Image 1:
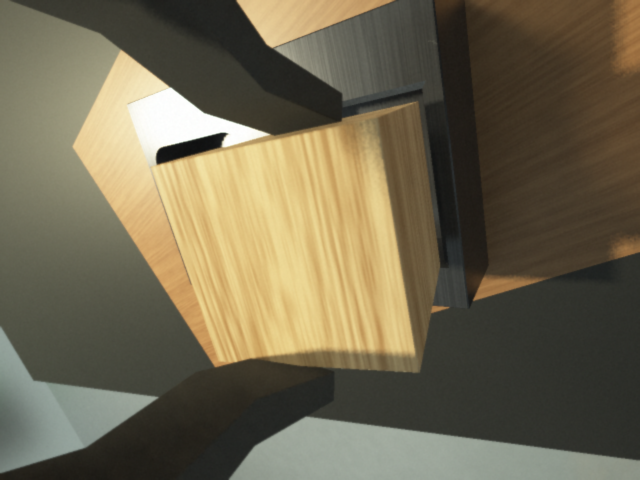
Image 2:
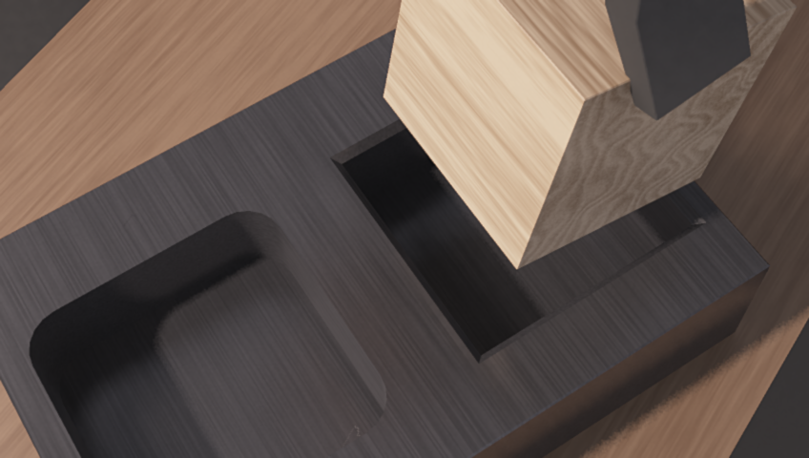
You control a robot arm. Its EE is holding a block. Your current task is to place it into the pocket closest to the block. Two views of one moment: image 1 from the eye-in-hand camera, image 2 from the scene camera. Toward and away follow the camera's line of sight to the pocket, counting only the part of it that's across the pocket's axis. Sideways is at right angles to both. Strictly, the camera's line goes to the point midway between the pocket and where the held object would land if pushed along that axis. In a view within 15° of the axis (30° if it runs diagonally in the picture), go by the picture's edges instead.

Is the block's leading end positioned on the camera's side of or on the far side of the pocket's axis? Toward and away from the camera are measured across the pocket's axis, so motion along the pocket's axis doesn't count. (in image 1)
camera's side
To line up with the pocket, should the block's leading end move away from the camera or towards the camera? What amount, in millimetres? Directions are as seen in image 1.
away, 7 mm
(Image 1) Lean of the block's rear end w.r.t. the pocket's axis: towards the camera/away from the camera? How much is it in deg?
towards, 10.5°
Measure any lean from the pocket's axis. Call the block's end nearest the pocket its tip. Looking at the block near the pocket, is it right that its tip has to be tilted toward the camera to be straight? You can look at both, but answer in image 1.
Yes
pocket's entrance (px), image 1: (354, 189)
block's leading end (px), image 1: (350, 199)
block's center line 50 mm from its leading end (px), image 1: (288, 258)
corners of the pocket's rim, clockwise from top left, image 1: (275, 123), (420, 88), (442, 262), (308, 259)
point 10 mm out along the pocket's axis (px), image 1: (341, 196)
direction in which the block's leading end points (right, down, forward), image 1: [0.35, -0.36, 0.86]
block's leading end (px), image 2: (541, 137)
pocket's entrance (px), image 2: (514, 189)
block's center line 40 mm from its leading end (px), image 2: (587, 12)
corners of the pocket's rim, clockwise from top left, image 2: (340, 159), (542, 47), (693, 220), (481, 352)
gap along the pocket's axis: 16 mm
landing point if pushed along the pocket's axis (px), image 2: (536, 174)
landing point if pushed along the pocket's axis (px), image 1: (370, 186)
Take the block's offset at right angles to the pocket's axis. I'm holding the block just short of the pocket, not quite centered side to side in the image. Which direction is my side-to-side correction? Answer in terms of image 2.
Leftward.
